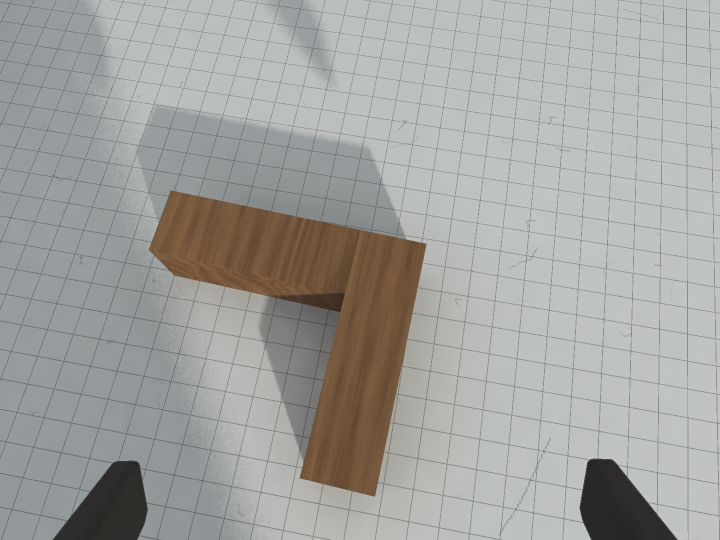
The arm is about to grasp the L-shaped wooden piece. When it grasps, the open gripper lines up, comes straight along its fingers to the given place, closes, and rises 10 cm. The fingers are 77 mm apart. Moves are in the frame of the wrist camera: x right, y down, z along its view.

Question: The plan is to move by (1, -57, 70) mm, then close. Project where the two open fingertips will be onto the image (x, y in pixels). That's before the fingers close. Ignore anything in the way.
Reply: (237, 206) and (495, 205)

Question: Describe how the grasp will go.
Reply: The fingers miss it, and close on air.

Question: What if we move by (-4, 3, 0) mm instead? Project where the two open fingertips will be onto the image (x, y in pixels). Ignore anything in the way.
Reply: (123, 503) and (562, 501)

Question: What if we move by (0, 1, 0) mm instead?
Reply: (143, 492) and (583, 490)

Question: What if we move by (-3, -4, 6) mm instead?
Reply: (137, 451) and (552, 449)

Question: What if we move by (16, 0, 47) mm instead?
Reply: (273, 417) and (571, 415)

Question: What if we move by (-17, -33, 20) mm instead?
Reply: (98, 294) and (464, 292)

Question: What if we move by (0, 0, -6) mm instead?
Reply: (130, 500) and (596, 498)

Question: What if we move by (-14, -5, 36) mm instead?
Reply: (142, 409) and (465, 407)

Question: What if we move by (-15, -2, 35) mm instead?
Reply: (136, 423) and (460, 421)
